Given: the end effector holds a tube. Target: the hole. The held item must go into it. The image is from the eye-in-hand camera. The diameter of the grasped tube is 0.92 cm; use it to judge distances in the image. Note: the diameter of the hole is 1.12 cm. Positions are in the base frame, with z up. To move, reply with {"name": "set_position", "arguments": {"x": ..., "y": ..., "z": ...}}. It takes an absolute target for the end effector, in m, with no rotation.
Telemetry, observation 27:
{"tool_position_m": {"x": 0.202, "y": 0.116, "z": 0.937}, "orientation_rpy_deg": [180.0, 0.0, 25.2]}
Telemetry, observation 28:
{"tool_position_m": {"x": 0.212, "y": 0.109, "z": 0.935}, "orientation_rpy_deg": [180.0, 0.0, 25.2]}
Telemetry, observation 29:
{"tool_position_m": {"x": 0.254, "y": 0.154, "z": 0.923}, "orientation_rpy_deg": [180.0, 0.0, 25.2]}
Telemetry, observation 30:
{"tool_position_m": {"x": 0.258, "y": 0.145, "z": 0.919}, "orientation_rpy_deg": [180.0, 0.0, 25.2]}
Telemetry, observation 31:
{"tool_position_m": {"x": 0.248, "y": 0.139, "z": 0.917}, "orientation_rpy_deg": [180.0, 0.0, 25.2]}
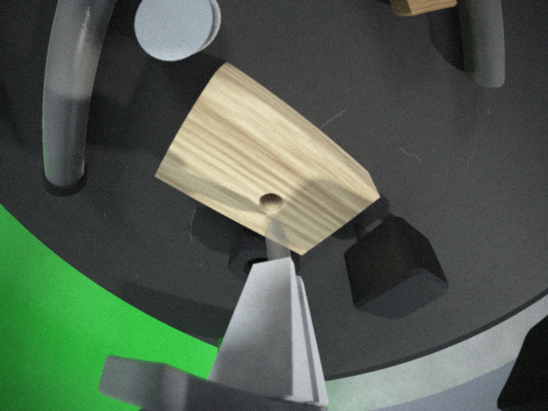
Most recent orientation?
[180.0, 0.0, 25.2]
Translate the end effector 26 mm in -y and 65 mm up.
{"name": "set_position", "arguments": {"x": 0.248, "y": 0.113, "z": 0.982}}
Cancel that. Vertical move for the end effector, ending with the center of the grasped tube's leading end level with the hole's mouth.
{"name": "set_position", "arguments": {"x": 0.248, "y": 0.139, "z": 0.914}}
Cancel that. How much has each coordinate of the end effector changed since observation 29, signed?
{"x": -0.006, "y": -0.015, "z": -0.006}
